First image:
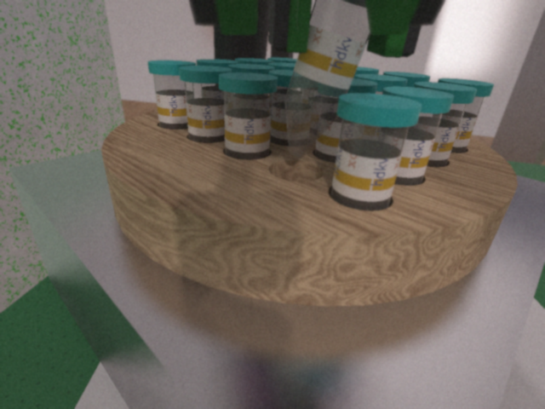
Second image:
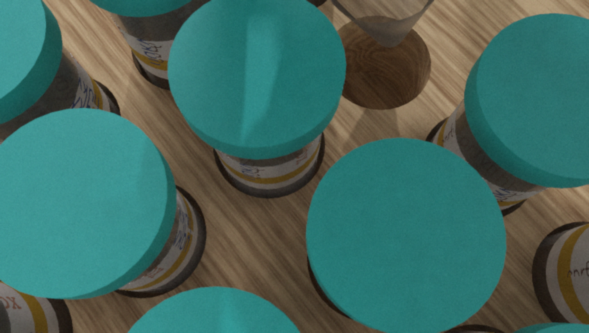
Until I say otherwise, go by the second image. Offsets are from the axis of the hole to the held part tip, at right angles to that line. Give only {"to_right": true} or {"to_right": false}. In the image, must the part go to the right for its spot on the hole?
{"to_right": false}
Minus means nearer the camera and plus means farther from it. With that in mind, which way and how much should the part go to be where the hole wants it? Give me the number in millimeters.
-1.9 mm
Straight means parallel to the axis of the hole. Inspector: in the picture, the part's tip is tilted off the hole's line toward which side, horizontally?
Right
